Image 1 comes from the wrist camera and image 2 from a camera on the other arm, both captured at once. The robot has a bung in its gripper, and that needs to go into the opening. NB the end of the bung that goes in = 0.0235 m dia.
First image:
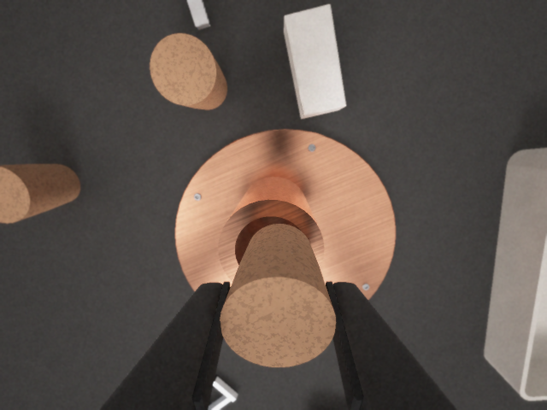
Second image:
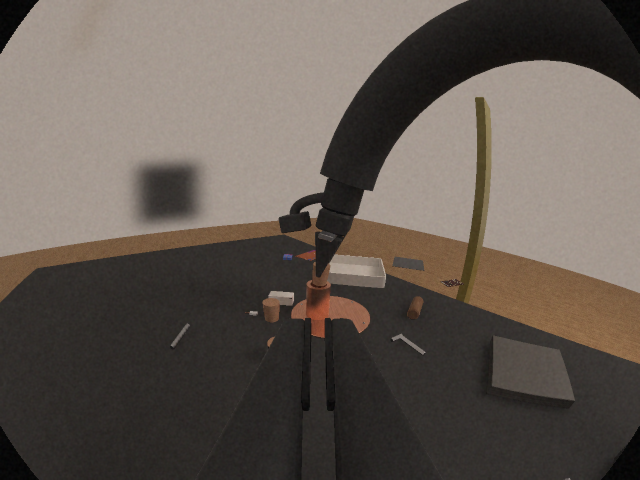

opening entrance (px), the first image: (271, 251)
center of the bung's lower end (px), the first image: (279, 252)
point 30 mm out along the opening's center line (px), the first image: (266, 313)
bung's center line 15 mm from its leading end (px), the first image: (278, 282)
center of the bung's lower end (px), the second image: (319, 282)
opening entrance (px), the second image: (318, 284)
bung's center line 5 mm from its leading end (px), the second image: (319, 279)
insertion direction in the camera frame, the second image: [-0.04, 0.97, 0.24]
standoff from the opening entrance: 1.2 mm
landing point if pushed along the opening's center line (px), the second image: (319, 283)
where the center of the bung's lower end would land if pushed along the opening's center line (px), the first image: (279, 251)

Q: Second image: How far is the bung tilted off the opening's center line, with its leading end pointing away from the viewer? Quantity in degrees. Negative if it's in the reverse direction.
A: 2

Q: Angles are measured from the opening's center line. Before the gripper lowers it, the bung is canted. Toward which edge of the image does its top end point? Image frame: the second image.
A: Right

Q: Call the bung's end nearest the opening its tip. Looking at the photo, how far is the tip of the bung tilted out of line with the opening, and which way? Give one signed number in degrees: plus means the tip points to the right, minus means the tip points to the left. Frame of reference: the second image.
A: -5°

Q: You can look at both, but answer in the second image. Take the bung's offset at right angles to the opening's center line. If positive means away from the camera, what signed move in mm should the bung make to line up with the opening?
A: -2.7 mm

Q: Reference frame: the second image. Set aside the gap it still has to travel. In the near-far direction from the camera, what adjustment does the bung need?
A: Move it nearer the camera.

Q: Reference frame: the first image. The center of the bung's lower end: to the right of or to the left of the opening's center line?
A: right

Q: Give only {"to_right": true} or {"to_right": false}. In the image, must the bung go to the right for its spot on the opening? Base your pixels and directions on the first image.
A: {"to_right": false}

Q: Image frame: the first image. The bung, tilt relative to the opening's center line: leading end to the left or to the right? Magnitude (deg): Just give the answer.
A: 0 degrees
